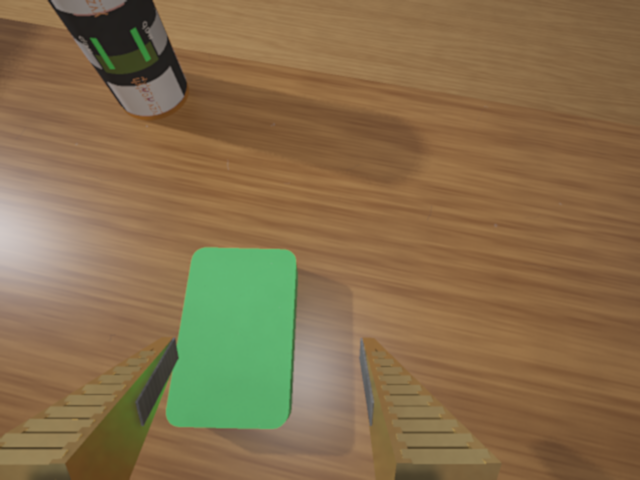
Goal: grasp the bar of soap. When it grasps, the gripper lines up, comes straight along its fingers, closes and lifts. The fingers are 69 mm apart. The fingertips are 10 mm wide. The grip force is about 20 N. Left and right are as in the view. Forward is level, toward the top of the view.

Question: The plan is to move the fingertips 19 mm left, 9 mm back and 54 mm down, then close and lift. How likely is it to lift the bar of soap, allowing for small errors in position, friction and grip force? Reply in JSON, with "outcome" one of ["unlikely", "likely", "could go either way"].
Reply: {"outcome": "could go either way"}

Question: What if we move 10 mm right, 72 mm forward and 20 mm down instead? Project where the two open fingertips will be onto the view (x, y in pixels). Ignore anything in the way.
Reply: (233, 203) and (369, 204)

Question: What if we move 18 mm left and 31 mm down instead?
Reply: (161, 354) and (311, 354)

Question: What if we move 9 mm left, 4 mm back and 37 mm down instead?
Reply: (185, 363) and (331, 364)

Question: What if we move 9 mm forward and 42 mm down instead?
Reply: (210, 336) and (349, 336)

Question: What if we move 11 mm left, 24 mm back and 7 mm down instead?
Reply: (144, 418) and (330, 418)

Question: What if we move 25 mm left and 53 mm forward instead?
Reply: (139, 220) and (298, 221)

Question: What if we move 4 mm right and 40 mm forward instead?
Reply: (202, 248) and (365, 249)

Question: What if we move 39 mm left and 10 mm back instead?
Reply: (66, 377) and (255, 377)
